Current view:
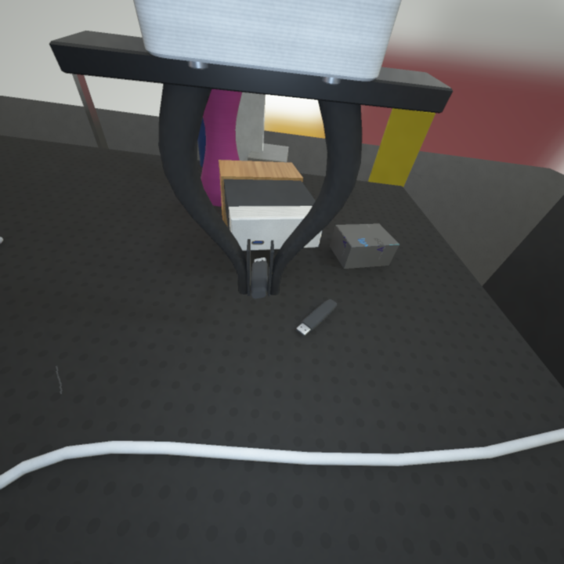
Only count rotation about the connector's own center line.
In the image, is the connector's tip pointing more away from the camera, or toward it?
away
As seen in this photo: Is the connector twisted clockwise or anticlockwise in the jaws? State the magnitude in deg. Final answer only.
anticlockwise, 15°
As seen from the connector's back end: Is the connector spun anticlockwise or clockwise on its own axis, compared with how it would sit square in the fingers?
anticlockwise
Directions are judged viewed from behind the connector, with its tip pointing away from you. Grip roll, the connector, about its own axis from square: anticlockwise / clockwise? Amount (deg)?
anticlockwise, 15°
